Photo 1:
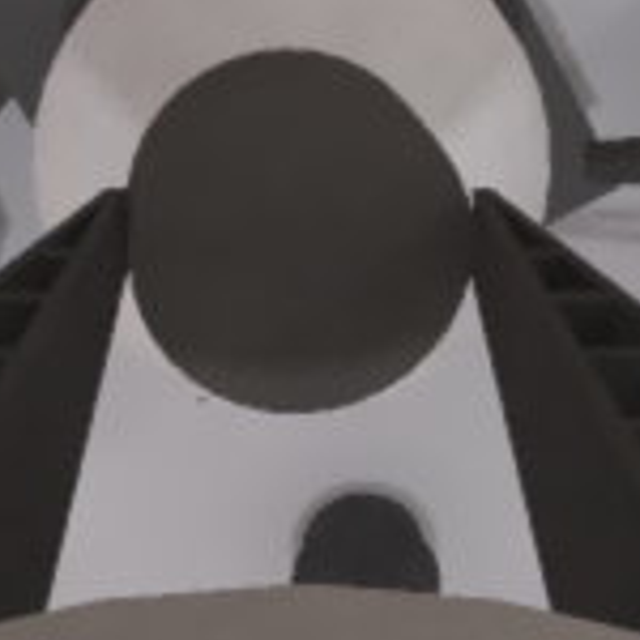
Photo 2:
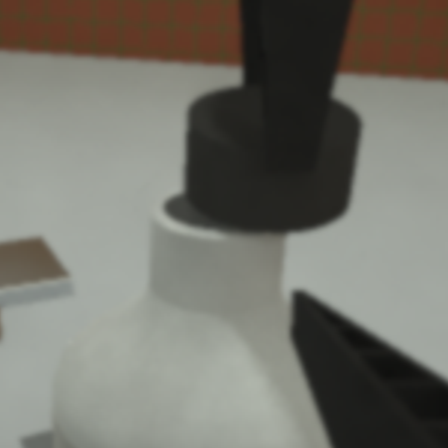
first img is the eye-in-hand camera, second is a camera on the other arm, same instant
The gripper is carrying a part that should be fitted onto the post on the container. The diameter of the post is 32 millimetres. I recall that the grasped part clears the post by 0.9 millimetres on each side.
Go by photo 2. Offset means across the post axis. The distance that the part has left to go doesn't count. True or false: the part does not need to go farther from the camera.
True

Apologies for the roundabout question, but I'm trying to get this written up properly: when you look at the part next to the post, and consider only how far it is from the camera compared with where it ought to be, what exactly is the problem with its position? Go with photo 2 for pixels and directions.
It's too far from the camera

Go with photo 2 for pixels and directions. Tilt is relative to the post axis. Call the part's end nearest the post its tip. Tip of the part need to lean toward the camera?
Yes

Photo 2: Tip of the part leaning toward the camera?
No

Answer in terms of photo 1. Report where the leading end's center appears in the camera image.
[284, 202]

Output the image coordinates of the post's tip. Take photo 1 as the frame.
[289, 276]

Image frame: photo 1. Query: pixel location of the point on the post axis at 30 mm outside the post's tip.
[288, 371]

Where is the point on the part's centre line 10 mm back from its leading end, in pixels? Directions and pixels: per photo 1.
[293, 227]

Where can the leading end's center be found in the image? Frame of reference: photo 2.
[266, 192]

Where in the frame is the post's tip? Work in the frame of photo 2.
[218, 208]

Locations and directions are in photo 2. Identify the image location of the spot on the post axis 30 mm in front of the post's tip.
[225, 81]

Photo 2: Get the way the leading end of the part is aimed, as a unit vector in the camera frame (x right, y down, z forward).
[-0.02, 0.85, 0.53]

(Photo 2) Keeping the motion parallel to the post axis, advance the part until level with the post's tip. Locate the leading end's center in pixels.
[264, 208]

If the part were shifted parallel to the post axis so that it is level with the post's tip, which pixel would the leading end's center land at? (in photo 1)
[284, 193]
